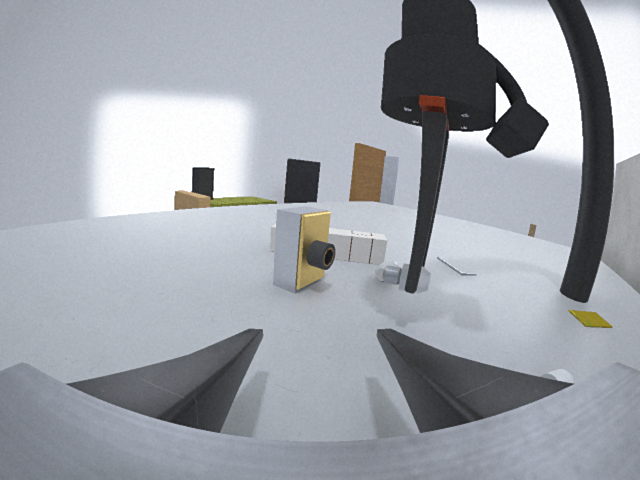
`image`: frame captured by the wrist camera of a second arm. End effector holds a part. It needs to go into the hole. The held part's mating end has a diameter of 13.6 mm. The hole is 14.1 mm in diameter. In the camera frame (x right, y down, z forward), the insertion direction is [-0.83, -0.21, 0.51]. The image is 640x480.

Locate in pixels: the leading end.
[383, 273]
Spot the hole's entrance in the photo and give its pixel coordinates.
[328, 257]
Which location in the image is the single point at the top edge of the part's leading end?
[384, 267]
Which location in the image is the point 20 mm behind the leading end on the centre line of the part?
[409, 278]
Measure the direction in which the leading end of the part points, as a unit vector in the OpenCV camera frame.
[-0.91, -0.16, 0.39]
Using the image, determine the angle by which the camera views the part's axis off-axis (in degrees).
82
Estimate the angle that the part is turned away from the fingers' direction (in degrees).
88
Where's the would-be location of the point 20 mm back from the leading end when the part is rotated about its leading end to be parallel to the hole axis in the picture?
[408, 280]
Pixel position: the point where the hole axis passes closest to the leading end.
[385, 273]
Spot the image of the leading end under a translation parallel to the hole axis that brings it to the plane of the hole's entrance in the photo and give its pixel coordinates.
[325, 256]
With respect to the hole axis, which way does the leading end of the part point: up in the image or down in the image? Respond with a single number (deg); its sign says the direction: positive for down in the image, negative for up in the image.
5
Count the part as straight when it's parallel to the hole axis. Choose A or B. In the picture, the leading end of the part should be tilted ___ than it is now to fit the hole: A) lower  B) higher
B
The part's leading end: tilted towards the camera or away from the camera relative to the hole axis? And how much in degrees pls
8 degrees towards
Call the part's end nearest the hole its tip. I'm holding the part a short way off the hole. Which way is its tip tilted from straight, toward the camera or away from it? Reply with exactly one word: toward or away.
toward
